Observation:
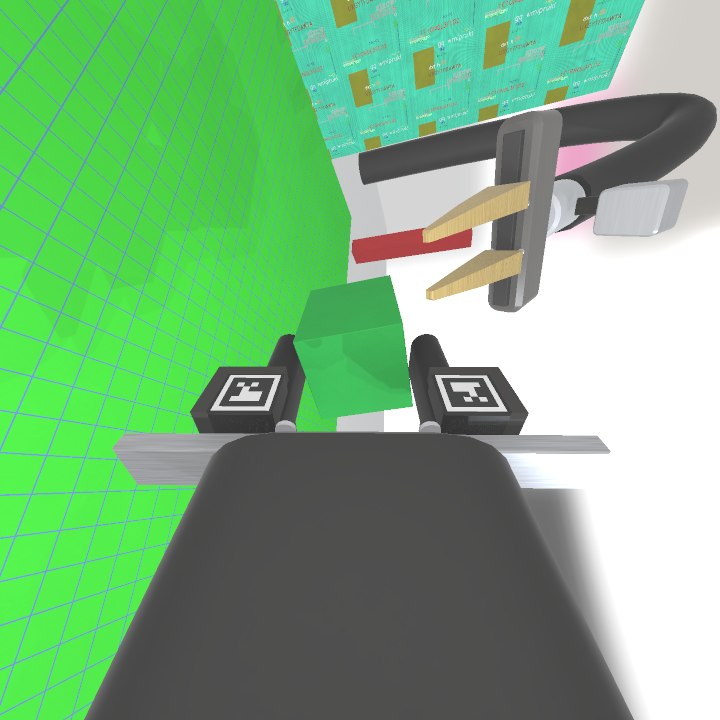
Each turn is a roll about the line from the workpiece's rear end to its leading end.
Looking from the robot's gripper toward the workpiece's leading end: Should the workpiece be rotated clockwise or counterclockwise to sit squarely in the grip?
Clockwise
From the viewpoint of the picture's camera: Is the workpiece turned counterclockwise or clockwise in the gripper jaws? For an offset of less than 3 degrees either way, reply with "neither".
Counterclockwise
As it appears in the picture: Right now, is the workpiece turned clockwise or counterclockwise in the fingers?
Counterclockwise
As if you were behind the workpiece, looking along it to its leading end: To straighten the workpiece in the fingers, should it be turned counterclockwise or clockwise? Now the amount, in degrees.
Clockwise, 11 degrees
